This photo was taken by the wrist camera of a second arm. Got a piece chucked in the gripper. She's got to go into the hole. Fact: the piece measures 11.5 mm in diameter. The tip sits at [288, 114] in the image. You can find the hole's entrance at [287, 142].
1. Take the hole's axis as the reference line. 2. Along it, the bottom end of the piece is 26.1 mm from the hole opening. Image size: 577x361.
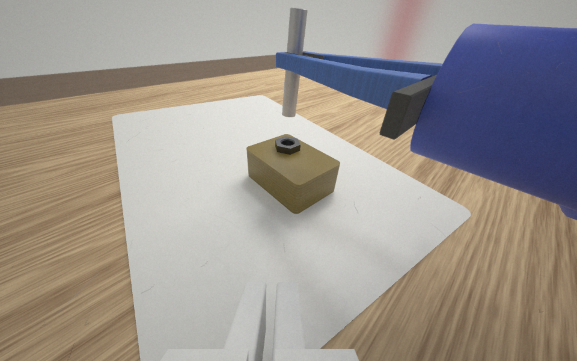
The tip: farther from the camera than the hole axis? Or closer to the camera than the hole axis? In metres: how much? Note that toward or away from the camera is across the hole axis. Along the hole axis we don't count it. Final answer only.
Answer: Closer, 0.0015 m
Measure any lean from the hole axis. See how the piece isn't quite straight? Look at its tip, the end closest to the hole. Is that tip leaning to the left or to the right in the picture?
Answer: Left
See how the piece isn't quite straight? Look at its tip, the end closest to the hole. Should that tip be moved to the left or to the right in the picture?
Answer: Right
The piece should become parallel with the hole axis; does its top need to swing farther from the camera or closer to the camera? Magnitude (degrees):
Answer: Closer, 1°
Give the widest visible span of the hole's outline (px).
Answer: 13 px
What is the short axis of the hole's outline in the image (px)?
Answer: 6 px
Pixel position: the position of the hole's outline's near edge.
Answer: [287, 145]
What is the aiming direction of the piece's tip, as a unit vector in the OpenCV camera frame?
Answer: [-0.10, 0.81, 0.58]
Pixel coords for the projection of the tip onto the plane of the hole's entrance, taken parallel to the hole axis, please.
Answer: [287, 142]
